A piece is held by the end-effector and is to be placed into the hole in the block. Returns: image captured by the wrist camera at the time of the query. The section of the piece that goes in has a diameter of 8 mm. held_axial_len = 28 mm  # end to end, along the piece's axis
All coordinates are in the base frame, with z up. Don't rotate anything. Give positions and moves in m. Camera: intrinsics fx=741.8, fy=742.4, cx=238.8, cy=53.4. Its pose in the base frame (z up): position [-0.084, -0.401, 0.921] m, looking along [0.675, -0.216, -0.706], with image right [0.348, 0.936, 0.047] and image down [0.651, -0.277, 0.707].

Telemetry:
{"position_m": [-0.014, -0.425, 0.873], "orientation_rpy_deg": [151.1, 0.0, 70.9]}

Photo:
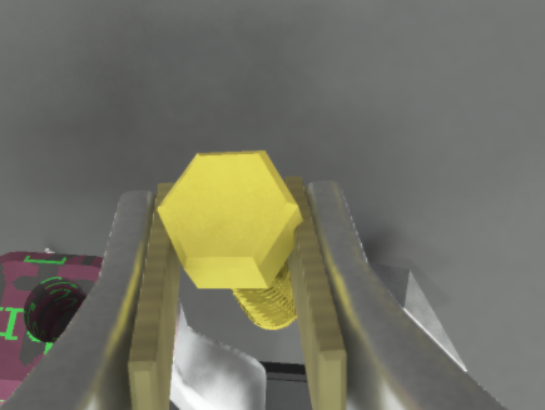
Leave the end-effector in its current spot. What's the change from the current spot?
[0.000, 0.000, 0.000]
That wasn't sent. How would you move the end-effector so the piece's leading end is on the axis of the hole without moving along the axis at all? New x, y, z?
[-0.023, -0.452, 0.872]
